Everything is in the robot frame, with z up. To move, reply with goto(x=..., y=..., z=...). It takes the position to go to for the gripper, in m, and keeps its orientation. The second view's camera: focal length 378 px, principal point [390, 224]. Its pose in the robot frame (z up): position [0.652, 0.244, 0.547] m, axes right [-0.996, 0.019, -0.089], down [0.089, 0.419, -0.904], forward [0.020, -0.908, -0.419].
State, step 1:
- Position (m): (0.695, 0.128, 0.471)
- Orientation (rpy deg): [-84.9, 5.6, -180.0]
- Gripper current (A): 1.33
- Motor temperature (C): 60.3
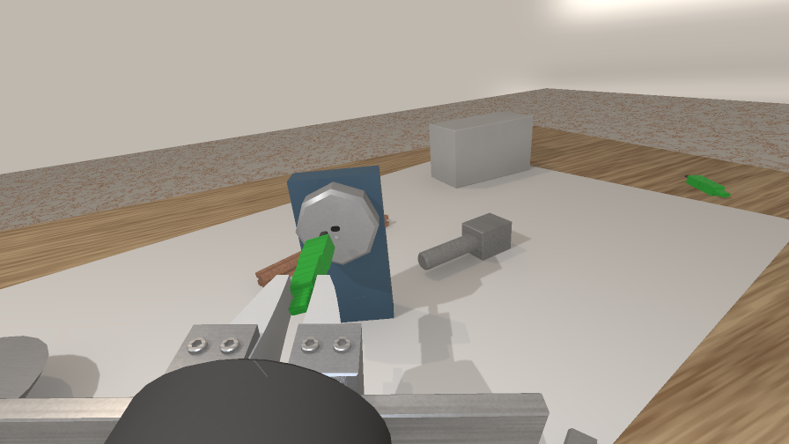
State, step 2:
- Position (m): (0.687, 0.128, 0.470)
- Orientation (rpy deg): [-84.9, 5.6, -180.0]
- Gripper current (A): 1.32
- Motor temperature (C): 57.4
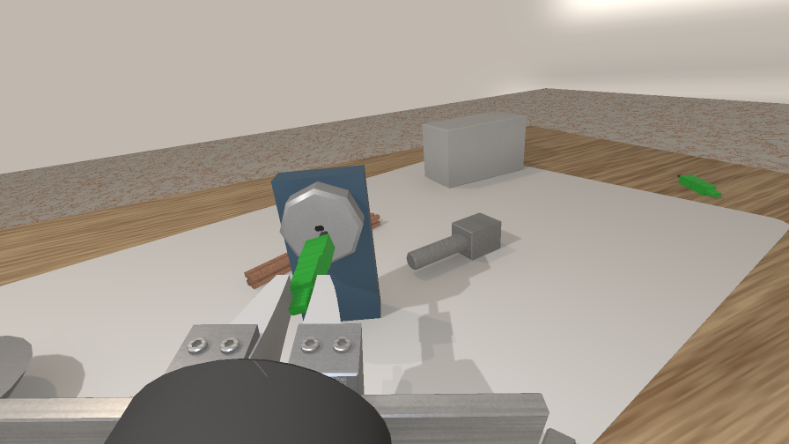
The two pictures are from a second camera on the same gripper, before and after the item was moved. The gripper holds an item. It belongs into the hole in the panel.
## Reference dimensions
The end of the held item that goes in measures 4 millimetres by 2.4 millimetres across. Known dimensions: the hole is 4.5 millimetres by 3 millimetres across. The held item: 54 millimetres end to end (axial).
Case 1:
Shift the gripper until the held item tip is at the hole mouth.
goto(x=0.690, y=0.122, z=0.470)
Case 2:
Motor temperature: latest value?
57.4 C
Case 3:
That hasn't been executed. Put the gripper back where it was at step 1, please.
goto(x=0.695, y=0.128, z=0.471)
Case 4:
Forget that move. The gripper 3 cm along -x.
goto(x=0.657, y=0.128, z=0.470)
